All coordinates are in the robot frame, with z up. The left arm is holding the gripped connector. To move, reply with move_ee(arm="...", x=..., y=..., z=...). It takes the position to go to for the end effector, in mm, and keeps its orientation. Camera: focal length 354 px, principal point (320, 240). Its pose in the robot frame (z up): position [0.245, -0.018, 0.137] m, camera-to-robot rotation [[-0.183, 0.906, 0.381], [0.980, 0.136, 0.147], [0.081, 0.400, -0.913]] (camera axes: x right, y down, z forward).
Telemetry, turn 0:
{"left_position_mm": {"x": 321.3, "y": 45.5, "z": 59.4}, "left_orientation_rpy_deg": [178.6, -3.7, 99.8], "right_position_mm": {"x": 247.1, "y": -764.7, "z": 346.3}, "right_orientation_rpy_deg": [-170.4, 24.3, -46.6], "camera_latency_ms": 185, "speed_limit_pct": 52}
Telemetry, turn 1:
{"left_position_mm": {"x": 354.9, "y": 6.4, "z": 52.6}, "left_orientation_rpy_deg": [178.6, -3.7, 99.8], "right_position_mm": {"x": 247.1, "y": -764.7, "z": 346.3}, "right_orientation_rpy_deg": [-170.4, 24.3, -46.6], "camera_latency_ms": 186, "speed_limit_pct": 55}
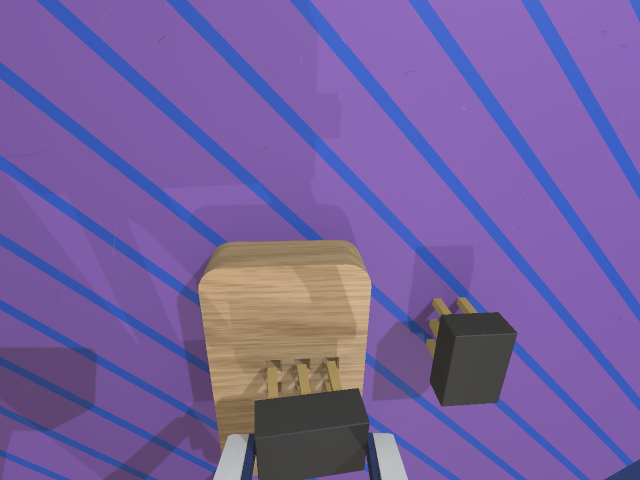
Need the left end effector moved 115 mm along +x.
move_ee(arm="left", x=469.9, y=6.4, z=52.6)
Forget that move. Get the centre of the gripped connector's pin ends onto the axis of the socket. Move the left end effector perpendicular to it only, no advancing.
move_ee(arm="left", x=356.4, y=6.9, z=52.6)
